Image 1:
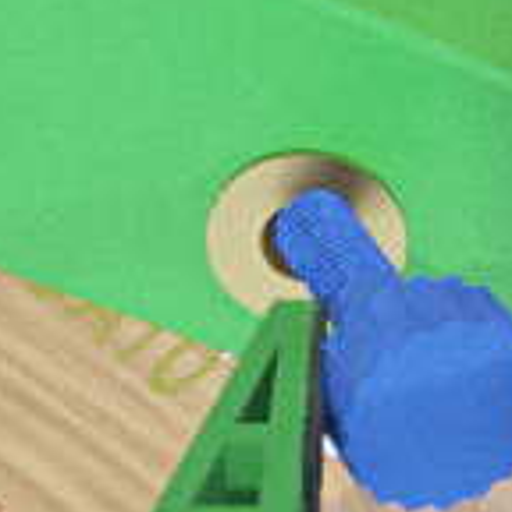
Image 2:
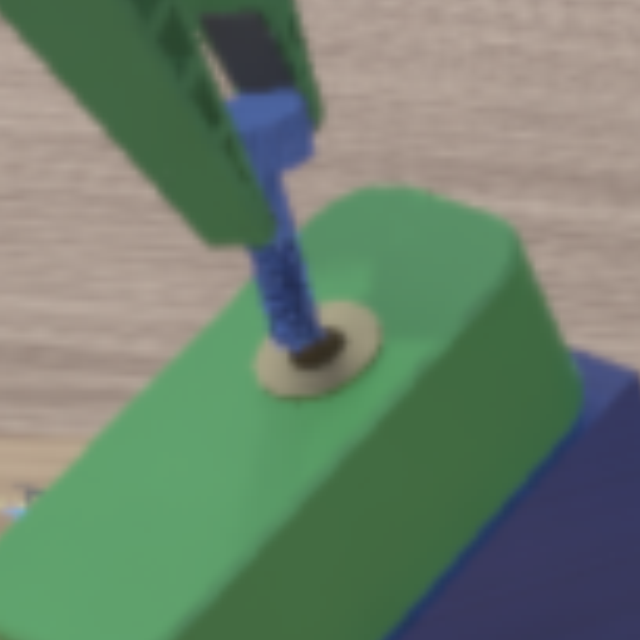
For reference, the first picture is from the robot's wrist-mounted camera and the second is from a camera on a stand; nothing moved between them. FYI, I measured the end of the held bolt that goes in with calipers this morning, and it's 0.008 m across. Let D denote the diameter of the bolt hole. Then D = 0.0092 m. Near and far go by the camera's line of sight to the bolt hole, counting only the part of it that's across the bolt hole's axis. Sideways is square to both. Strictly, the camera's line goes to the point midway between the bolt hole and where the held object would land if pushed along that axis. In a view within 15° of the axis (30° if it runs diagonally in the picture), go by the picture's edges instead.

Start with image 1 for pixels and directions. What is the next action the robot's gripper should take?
Swing the held bolt's rear end 21.2° left and 3.7° farther from the camera, pivoting on its tip. Move the held bolt 2.9 mm farther from the camera. Then guide it straight in.
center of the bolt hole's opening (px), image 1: x=306, y=242
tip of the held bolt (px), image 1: x=313, y=225
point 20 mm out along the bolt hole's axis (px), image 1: x=295, y=357
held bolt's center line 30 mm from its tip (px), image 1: x=427, y=386
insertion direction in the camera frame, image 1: [0.00, -0.58, 0.81]
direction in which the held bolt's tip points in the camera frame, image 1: [-0.37, -0.52, 0.77]
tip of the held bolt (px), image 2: x=298, y=338
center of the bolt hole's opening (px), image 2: x=317, y=348
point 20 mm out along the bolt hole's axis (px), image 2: x=267, y=251
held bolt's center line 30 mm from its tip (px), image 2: x=246, y=148
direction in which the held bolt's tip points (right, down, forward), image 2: [0.18, 0.90, 0.41]
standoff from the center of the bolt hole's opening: 1.5 mm
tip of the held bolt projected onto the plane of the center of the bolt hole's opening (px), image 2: x=301, y=345
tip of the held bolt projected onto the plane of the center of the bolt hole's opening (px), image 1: x=314, y=218
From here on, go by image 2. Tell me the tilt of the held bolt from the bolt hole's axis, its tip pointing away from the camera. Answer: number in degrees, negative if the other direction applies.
-18.4
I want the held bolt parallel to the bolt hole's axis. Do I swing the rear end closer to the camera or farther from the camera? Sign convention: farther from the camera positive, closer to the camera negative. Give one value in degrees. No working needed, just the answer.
-18.4
